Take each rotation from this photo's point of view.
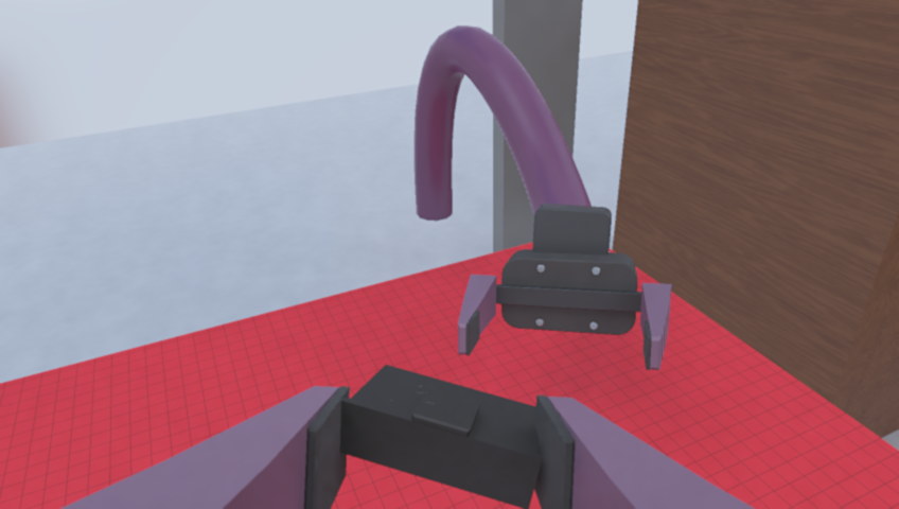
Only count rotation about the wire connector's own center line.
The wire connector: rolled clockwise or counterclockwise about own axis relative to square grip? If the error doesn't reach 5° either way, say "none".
clockwise

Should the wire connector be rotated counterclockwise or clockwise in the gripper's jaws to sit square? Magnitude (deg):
10° counterclockwise
